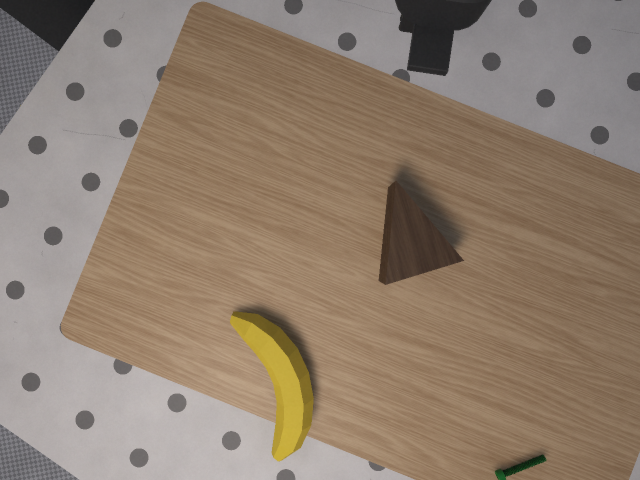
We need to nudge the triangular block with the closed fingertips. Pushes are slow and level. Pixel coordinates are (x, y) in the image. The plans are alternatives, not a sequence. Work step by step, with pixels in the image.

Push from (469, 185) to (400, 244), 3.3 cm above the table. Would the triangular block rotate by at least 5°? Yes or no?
Center of mass: (409, 242)
Looking along the push, its line passes 0.6 cm right of the center of mass.
Pushing on the right turns it counterclockwise.
Answer: Yes

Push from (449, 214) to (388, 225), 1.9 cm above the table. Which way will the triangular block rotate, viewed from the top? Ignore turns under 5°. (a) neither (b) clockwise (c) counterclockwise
Center of mass: (409, 242)
Looking along the push, its line passes 1.8 cm right of the center of mass.
Pushing on the right turns it counterclockwise.
Answer: c

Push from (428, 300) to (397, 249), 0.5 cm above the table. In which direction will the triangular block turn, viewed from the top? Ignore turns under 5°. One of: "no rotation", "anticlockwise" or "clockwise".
Center of mass: (409, 242)
Looking along the push, its line passes 1.0 cm left of the center of mass.
Pushing on the left turns it clockwise.
Answer: clockwise

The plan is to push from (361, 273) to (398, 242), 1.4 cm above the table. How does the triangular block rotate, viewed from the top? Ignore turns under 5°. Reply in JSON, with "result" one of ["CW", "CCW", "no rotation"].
Center of mass: (409, 242)
Looking along the push, its line passes 0.6 cm left of the center of mass.
The fingertip meets that side 46° from head-on, so it slides along it, and the force ends up near the center of mass.
Answer: {"result": "no rotation"}

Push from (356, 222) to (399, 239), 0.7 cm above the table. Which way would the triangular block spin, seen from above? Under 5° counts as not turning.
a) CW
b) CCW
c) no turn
Center of mass: (409, 242)
The line of the push goes through the center of mass.
That leaves almost no lever to turn it.
Answer: c
